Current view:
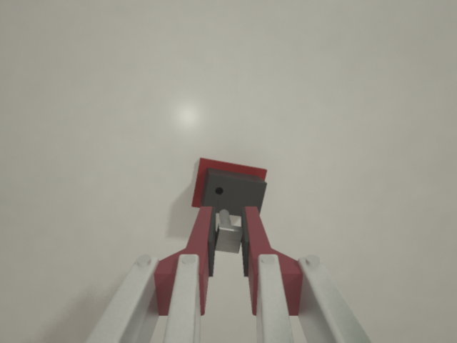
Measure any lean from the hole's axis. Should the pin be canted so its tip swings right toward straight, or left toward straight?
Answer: Left

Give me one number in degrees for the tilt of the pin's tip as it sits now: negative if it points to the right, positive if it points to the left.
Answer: -4°

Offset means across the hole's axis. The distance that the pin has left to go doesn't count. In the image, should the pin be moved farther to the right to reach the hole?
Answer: Yes

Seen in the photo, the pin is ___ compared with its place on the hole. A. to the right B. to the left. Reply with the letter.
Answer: B
